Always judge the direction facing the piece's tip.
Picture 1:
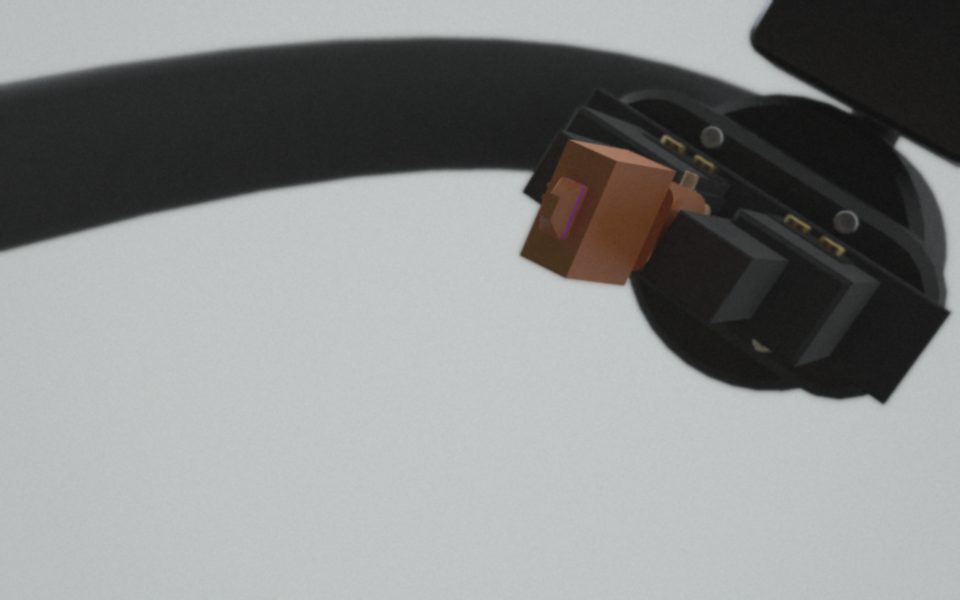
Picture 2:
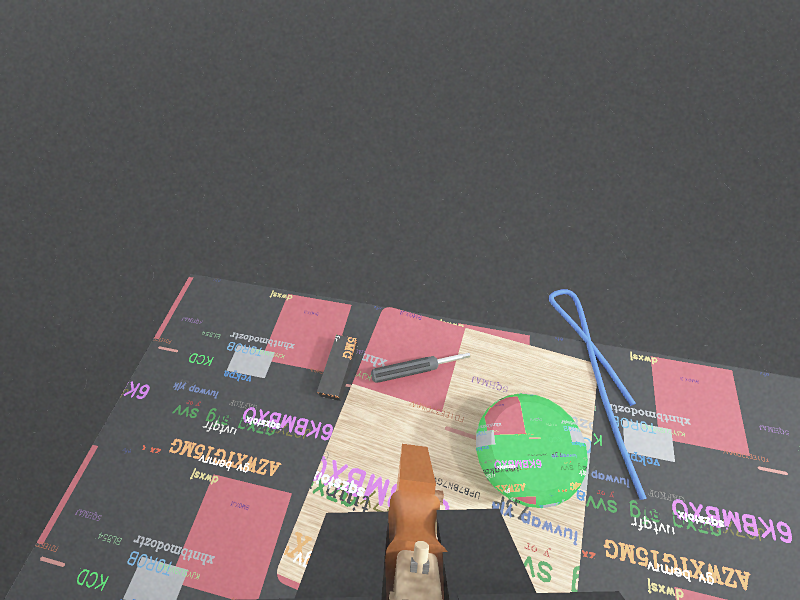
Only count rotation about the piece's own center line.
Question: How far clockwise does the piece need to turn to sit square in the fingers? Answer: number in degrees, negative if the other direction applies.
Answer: 9
